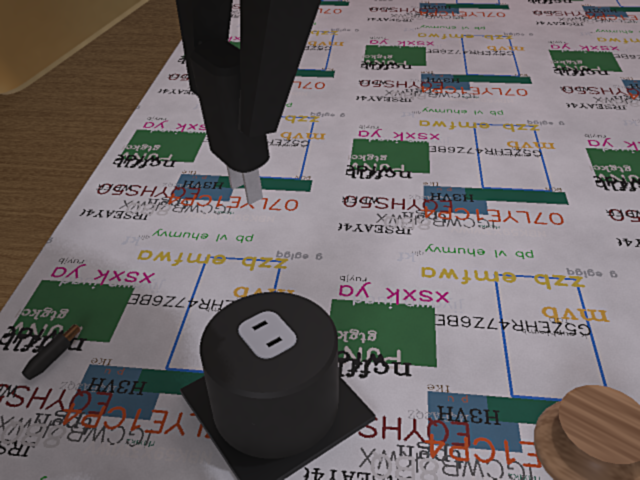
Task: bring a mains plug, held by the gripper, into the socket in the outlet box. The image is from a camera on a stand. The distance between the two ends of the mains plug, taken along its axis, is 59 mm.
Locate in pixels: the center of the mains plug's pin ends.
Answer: (246, 193)

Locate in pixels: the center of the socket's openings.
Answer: (267, 333)

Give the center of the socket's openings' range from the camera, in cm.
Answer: 30.4 cm

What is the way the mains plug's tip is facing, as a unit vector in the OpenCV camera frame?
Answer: [0.07, 0.74, 0.67]

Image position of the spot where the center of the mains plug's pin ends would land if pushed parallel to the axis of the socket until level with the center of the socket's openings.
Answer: (262, 327)

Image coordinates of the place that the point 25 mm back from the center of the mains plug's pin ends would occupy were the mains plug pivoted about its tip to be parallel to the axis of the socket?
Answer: (240, 138)

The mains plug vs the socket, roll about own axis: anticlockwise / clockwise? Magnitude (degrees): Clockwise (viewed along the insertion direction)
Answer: 1 deg anticlockwise

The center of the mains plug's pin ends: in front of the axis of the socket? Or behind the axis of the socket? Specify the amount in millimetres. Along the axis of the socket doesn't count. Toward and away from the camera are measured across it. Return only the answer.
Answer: 3.9 mm behind

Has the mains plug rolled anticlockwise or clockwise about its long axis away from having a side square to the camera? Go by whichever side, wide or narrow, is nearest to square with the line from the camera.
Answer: Anticlockwise

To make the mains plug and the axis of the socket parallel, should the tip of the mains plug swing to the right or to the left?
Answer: Left

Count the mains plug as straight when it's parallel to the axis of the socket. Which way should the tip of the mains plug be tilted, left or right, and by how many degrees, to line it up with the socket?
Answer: Left, 3 degrees

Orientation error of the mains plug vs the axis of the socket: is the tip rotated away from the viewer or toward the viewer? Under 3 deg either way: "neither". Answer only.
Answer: neither

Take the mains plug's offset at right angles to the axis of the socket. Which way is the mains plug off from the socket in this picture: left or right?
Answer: left

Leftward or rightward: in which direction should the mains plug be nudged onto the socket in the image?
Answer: Rightward
